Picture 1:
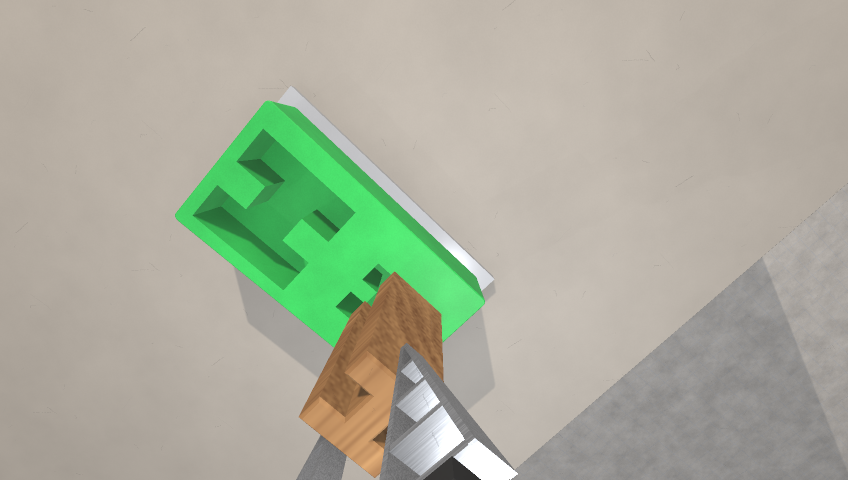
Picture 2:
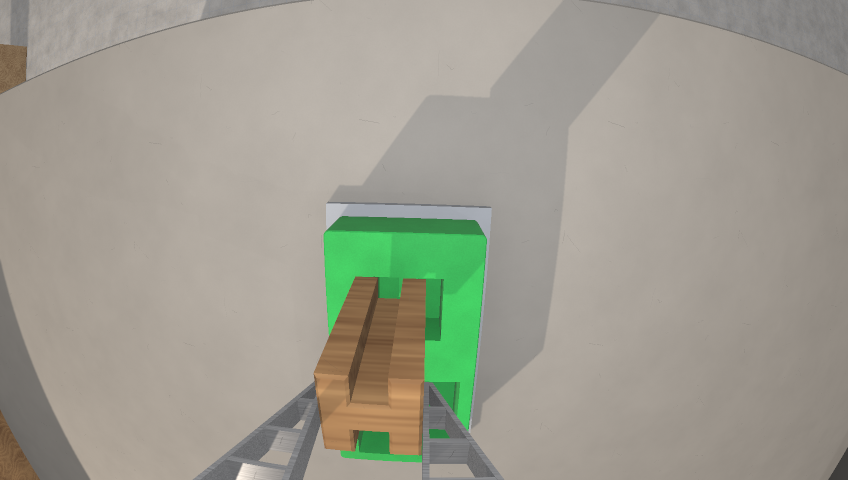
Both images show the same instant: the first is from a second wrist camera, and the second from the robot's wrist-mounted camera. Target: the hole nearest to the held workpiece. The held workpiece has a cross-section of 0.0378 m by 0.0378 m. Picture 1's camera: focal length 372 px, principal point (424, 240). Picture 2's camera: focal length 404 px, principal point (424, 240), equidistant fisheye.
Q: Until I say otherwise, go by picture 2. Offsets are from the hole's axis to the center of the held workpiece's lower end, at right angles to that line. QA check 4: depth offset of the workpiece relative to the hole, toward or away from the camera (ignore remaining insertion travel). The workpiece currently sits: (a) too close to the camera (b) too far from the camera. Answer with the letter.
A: a
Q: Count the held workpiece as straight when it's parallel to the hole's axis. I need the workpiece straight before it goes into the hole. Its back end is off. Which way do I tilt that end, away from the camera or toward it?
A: Toward the camera.
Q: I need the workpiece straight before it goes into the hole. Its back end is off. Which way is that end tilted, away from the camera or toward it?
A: Away from the camera.
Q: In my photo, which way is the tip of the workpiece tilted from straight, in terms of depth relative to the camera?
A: Toward the camera
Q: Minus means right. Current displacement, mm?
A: 10 mm
